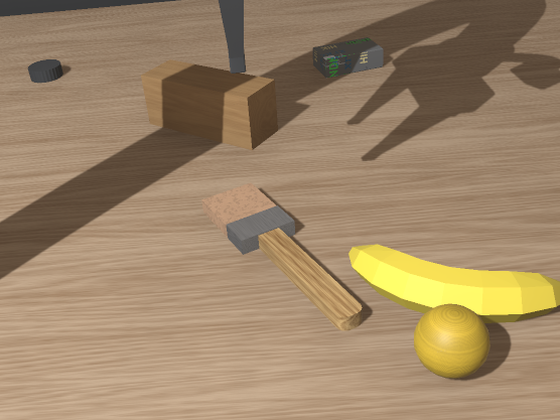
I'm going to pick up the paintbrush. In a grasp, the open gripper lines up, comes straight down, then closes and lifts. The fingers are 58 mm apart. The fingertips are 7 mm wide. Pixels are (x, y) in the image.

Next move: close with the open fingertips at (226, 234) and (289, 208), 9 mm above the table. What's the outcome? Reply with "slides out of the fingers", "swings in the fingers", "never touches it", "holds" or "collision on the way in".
holds
